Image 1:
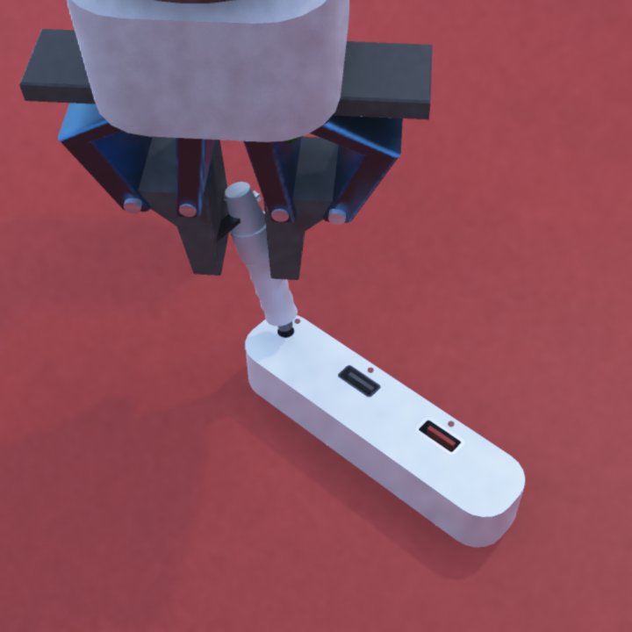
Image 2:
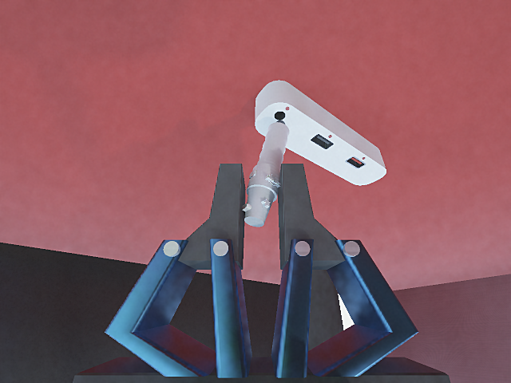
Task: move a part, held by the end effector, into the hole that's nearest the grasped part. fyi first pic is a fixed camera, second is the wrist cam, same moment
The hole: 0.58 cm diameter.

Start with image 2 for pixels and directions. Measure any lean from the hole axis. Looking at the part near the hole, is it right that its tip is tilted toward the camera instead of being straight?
No
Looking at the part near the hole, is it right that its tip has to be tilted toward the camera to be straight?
Yes
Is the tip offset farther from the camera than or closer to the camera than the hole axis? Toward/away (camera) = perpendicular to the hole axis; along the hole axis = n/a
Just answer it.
Farther
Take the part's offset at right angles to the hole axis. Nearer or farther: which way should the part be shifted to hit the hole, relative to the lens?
Nearer
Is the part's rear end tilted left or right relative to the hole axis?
Left
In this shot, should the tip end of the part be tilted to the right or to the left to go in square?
It should be tilted to the left.
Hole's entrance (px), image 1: (285, 331)
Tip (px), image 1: (285, 326)
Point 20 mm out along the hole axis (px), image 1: (283, 289)
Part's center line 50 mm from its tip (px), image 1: (243, 206)
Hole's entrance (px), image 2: (279, 115)
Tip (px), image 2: (280, 124)
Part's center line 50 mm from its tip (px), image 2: (257, 207)
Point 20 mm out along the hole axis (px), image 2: (281, 145)
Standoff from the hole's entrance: 4.3 mm
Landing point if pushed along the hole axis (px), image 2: (280, 118)
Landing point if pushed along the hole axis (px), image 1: (286, 334)
